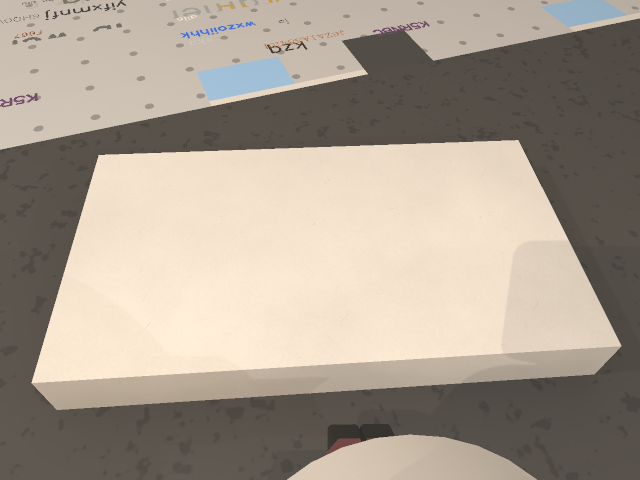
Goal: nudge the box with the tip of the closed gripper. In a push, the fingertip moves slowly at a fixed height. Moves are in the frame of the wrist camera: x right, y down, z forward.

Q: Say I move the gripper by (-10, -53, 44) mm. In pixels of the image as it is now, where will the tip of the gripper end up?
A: (322, 252)

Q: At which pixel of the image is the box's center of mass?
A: (323, 254)

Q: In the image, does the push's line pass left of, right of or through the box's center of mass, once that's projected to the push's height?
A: Through it

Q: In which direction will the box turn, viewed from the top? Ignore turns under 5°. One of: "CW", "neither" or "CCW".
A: neither
